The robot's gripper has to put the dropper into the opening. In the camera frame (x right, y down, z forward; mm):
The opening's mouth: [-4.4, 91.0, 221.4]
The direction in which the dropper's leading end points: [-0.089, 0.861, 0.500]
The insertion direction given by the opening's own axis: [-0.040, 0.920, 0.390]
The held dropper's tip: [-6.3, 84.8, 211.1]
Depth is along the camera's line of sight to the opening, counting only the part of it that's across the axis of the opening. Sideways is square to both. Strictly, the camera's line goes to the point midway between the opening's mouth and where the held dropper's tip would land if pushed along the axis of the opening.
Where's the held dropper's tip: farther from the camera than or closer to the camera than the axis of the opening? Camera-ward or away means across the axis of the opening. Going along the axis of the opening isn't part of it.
Closer

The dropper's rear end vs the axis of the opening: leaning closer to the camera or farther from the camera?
Closer

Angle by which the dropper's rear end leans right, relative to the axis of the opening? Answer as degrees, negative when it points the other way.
+2.9

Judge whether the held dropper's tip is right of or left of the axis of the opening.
Left
